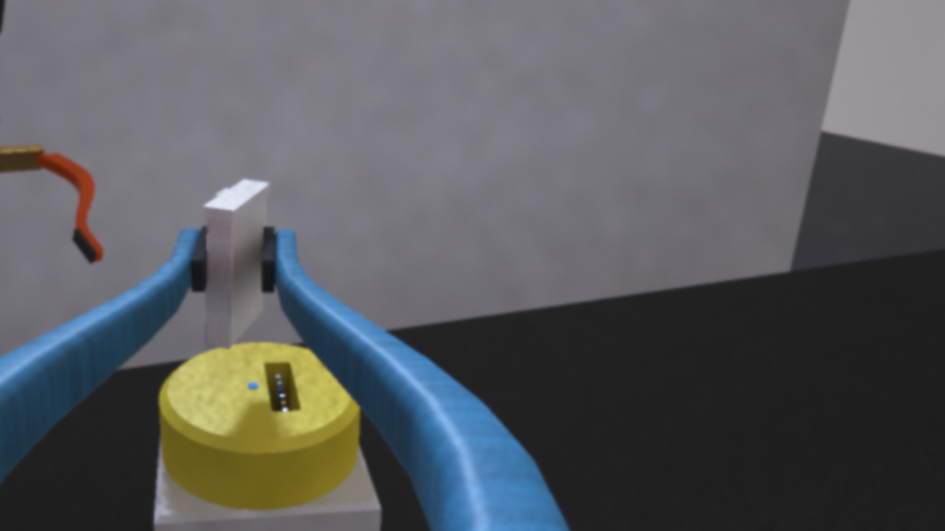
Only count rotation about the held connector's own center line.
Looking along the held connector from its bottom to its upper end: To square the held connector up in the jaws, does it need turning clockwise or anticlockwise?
clockwise

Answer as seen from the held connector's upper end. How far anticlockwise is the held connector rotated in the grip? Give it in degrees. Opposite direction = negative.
-18

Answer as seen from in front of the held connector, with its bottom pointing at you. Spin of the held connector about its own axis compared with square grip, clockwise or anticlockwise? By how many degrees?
anticlockwise, 18°
